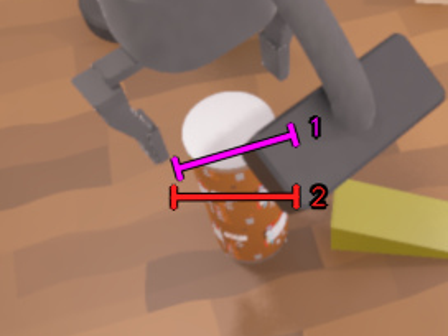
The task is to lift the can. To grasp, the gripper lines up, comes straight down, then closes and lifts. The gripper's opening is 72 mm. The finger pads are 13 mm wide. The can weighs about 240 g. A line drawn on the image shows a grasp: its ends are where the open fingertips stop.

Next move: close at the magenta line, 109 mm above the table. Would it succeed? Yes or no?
Yes
